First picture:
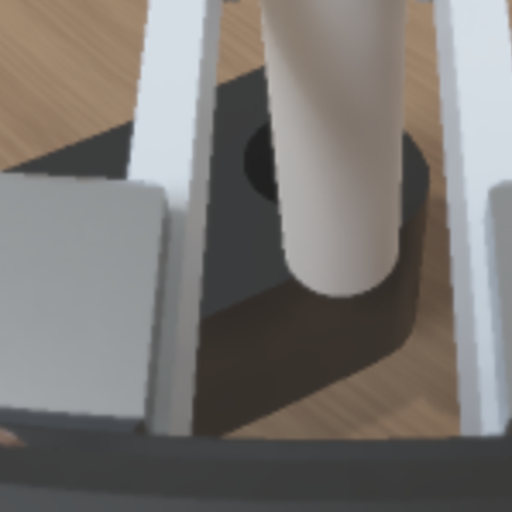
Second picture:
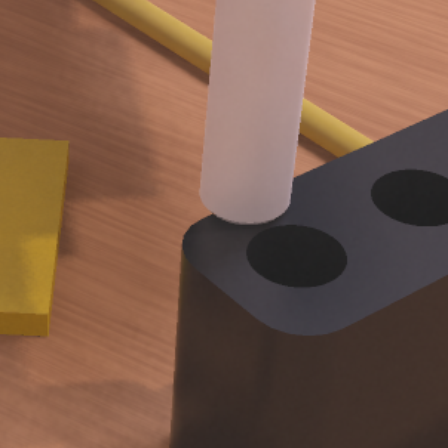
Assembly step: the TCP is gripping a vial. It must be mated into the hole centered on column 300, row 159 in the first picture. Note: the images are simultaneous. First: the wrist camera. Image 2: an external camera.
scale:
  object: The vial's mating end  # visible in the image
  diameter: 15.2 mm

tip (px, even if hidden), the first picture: [341, 250]
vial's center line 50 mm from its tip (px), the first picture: [334, 32]
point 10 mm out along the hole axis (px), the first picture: [299, 121]
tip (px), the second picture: [244, 200]
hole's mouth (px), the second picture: [296, 255]
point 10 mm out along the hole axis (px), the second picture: [302, 206]
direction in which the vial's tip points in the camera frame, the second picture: [-0.05, 0.80, 0.60]
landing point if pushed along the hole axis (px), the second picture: [244, 201]
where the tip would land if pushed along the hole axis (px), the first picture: [341, 251]

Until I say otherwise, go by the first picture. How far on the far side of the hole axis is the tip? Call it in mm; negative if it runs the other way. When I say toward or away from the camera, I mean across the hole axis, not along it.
-15

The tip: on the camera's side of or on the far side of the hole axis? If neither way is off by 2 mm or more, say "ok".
camera's side
